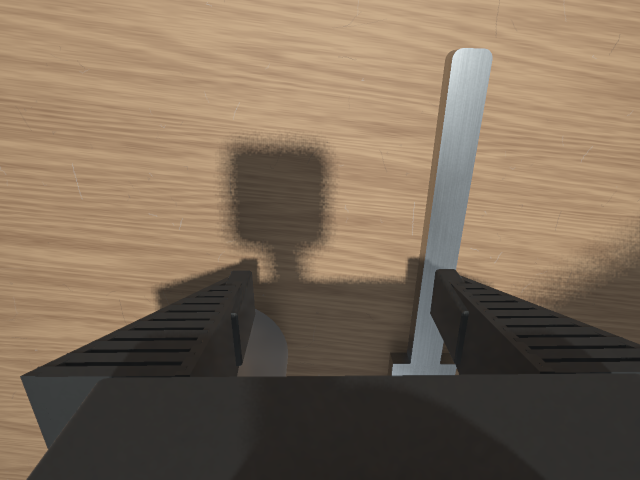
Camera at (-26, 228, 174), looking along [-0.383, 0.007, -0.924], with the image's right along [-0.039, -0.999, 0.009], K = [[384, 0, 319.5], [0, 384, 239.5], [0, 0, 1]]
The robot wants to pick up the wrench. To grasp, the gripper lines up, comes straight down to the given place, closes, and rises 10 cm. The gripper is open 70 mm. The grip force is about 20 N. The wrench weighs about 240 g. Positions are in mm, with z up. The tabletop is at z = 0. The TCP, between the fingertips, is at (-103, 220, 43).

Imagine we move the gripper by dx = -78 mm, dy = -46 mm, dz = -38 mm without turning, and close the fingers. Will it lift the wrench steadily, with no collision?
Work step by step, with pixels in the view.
Open fingertips: (360, 376) and (484, 375)
Their height above the table: 5 mm
Way in: clear.
The fingers overlap it by 5 mm from their tips.
Width at the pads: 34 mm
Once gripped, the pads press on it head-on.
Weight: about 240 g
Center of mass: (434, 278), 61 mm horizontally from the middle of where it's gripped
The pads can hold that.
Answer: Yes.

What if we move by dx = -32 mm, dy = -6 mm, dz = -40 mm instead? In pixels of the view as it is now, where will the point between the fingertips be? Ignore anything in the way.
(350, 306)
